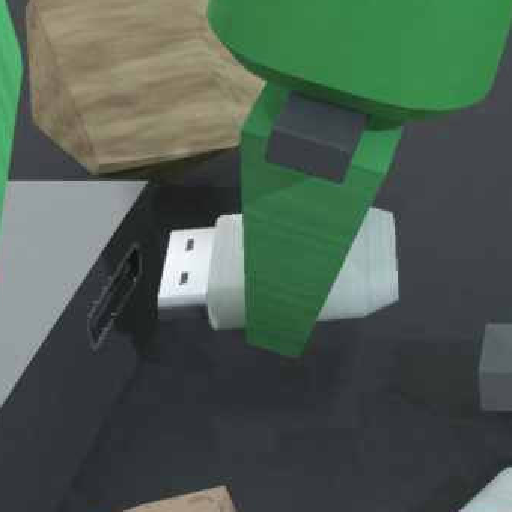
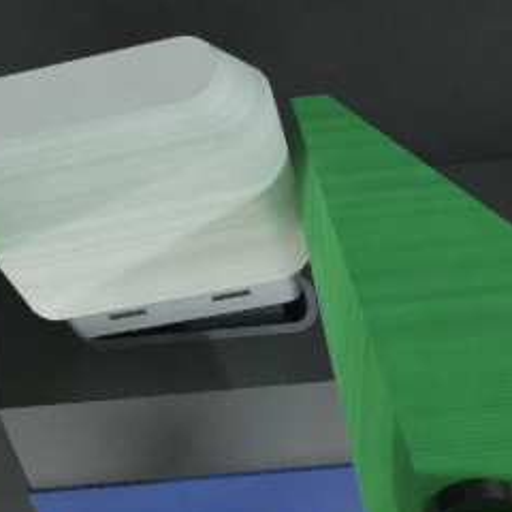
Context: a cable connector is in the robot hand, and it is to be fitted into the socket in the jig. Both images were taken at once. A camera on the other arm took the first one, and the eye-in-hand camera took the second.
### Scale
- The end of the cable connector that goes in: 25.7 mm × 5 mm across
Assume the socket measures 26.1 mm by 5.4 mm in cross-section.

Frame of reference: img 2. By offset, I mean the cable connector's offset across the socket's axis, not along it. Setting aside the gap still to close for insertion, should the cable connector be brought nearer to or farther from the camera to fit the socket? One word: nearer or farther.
farther
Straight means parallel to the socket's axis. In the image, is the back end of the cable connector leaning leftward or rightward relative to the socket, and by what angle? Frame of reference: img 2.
Leftward, 11°
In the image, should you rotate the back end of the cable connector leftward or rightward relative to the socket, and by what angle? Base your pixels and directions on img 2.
Rightward, 11°
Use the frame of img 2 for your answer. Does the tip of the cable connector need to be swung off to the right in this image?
No.
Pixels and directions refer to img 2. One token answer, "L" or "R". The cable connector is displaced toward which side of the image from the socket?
L
